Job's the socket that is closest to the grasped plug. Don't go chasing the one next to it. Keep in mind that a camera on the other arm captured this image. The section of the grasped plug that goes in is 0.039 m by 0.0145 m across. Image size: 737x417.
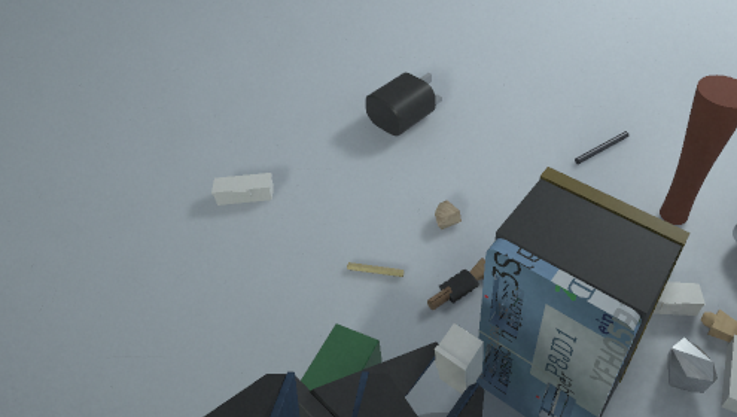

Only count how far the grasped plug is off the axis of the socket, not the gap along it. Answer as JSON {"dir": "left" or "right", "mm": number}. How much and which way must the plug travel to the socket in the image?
{"dir": "right", "mm": 3}
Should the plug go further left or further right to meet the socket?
right
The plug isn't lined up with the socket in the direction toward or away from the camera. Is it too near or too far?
Too far
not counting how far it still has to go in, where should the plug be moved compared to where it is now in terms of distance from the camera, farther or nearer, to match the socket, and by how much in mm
nearer, 7 mm
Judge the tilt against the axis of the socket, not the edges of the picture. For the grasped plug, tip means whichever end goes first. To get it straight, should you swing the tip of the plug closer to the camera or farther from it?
farther
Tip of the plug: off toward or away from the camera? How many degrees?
Toward, 9°
